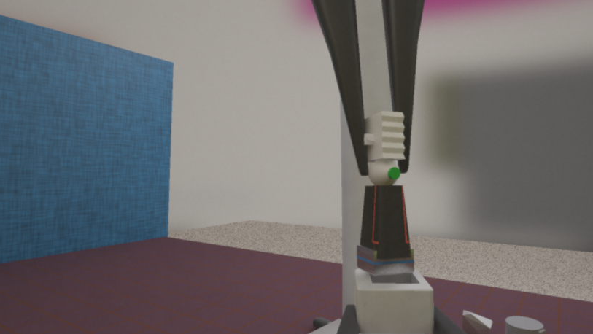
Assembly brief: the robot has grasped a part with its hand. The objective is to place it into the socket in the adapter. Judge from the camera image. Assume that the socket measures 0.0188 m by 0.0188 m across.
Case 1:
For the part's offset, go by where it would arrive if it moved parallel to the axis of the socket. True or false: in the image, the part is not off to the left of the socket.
False
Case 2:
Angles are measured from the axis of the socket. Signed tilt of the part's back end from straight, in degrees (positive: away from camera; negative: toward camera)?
+3°
